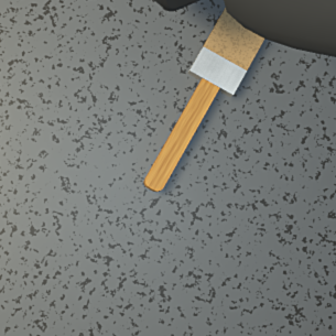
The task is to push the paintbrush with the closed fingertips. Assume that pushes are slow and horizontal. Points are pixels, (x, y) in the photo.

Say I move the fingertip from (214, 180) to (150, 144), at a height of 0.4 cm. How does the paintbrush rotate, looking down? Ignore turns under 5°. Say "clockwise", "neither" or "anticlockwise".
clockwise
